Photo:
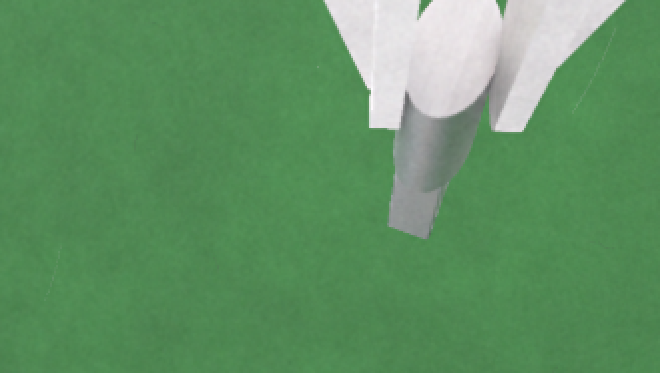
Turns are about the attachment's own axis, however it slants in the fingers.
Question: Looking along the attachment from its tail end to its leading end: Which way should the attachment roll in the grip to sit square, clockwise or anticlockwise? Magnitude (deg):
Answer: anticlockwise, 19°
